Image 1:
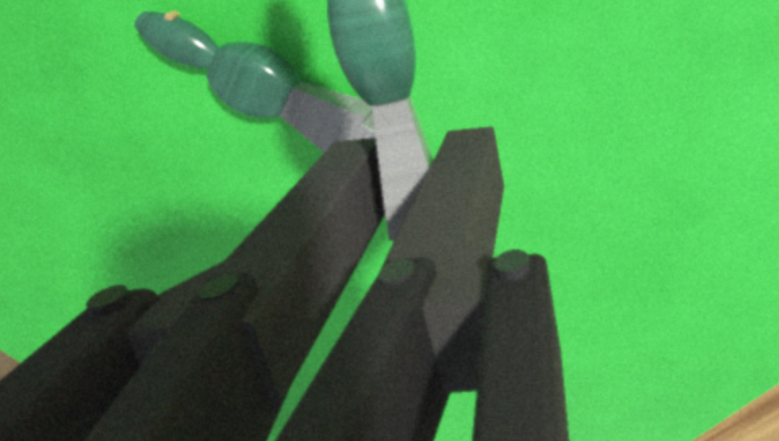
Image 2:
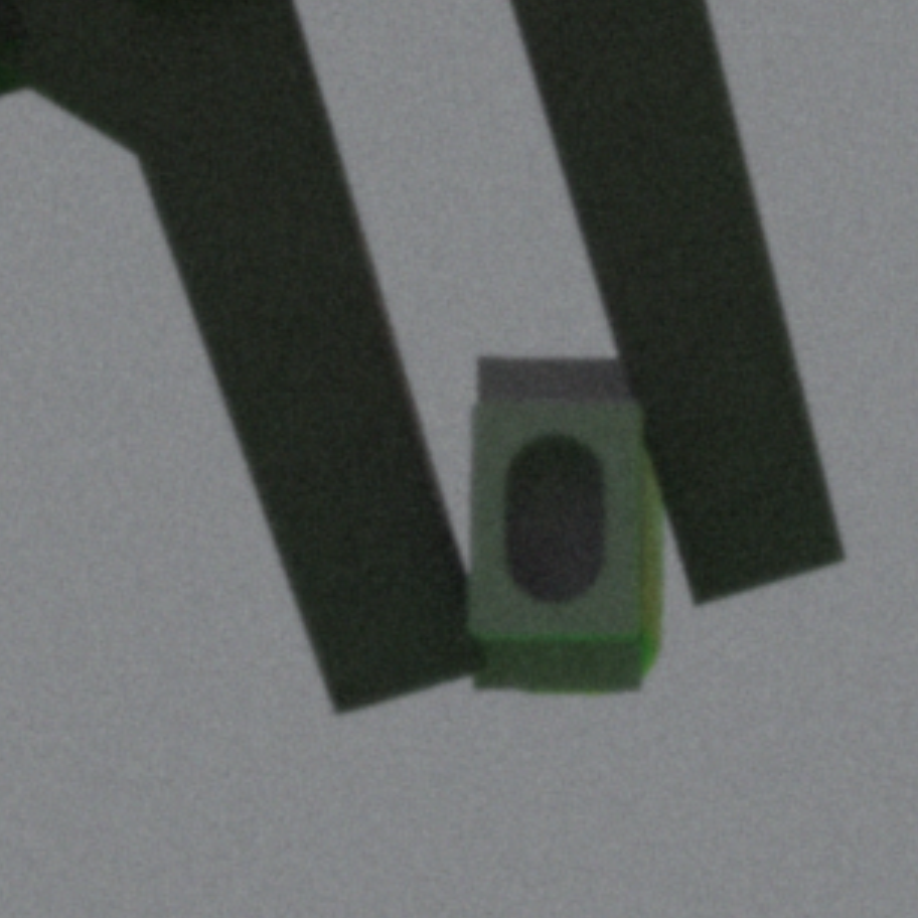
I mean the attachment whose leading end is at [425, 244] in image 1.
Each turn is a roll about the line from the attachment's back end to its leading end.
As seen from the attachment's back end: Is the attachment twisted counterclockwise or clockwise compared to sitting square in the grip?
counterclockwise
